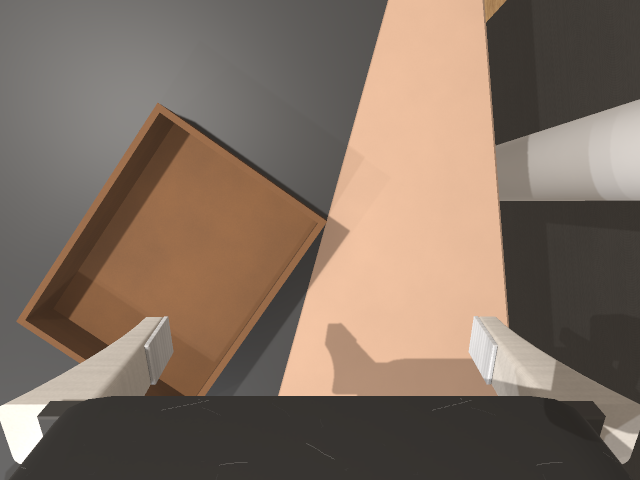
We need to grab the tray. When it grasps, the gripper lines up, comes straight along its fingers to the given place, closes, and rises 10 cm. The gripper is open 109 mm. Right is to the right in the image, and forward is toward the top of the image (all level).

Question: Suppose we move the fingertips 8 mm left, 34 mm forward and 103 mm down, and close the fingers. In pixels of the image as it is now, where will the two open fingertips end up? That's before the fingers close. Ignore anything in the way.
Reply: [218, 225] and [398, 225]

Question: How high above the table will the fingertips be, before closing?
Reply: 25 mm

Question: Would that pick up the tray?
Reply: Yes
